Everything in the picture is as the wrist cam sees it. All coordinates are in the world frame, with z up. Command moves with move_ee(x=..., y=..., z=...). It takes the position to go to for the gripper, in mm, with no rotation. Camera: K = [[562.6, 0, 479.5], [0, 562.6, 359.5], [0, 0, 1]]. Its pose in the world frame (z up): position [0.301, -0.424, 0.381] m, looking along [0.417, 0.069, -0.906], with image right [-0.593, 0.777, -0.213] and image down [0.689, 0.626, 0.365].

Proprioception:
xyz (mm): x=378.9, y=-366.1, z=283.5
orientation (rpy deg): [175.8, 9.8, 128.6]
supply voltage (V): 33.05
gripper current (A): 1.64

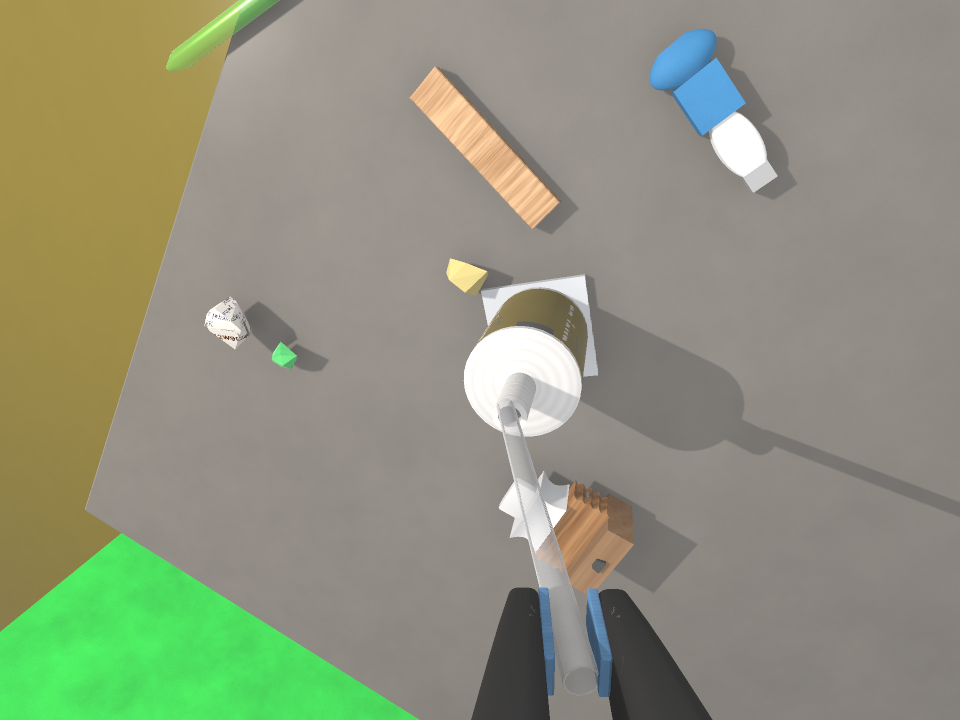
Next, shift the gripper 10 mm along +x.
move_ee(x=388.9, y=-366.1, z=283.5)
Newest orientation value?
[175.8, 9.8, 128.6]
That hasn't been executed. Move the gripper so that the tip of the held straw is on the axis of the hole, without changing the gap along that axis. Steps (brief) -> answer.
Now at x=378.9, y=-366.1, z=283.5
Move by x=3.9, y=4.8, z=0.0
x: 378.9 + 3.9 = 382.8
y: -366.1 + 4.8 = -361.3
z: 283.5 + 0.0 = 283.5
So: move_ee(x=382.8, y=-361.3, z=283.5)
